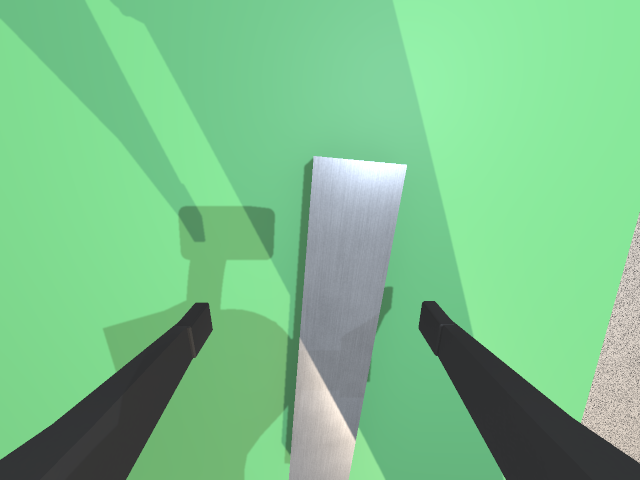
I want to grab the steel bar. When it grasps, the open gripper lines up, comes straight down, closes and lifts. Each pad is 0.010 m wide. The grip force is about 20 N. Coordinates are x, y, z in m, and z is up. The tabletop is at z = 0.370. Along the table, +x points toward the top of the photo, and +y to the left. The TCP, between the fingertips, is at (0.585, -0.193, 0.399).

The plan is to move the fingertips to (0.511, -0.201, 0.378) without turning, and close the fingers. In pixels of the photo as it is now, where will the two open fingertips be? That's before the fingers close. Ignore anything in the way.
(258, 404) and (403, 402)

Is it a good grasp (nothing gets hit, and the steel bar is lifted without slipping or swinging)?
No

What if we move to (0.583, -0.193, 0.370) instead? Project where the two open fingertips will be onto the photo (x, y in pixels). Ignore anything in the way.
(234, 286) and (396, 285)
